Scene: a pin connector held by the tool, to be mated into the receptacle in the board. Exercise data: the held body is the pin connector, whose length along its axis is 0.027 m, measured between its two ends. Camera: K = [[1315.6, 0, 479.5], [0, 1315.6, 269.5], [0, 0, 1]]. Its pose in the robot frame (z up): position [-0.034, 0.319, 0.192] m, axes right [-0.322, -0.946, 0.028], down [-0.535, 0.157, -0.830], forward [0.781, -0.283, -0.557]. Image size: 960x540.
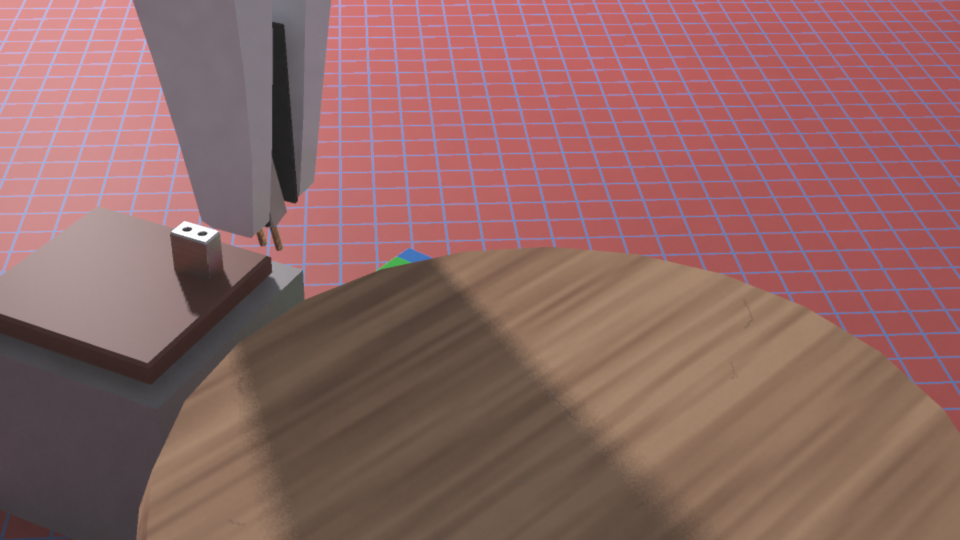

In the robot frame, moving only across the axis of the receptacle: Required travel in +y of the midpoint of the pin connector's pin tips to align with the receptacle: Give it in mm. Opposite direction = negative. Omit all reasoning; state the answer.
+12.5

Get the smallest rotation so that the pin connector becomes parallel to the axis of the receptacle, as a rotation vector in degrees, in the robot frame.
[11, 10, 0]

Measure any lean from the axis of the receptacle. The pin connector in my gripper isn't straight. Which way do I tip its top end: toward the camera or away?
Away from the camera.

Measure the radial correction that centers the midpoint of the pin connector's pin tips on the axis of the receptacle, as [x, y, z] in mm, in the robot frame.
[11.6, 12.5, 0.0]

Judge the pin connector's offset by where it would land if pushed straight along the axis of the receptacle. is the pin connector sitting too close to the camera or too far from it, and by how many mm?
too close to the camera, 9.9 mm

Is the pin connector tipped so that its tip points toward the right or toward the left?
Its tip points toward the right.

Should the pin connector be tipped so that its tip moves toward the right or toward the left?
Its tip should move toward the left.

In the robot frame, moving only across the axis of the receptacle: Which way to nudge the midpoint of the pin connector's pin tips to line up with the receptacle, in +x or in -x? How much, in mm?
+x, 11.6 mm

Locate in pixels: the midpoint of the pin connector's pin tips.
[271, 246]

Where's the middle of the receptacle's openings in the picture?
[194, 231]

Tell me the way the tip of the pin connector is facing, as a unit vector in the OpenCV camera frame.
[0.09, 0.69, 0.72]

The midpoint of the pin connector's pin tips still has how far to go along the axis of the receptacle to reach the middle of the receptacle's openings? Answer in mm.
1.6 mm

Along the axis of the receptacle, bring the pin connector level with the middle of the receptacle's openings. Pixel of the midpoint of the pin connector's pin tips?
[271, 253]

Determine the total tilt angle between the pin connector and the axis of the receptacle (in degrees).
14°
